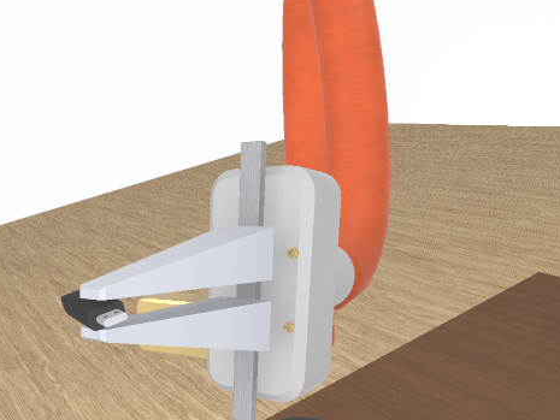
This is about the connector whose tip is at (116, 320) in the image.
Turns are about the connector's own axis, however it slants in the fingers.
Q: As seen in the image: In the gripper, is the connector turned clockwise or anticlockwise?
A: anticlockwise

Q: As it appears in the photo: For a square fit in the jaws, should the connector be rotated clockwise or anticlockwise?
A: clockwise

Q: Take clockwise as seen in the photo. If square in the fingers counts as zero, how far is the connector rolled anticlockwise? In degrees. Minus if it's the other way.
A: 18

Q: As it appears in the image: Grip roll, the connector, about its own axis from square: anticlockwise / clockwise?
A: anticlockwise
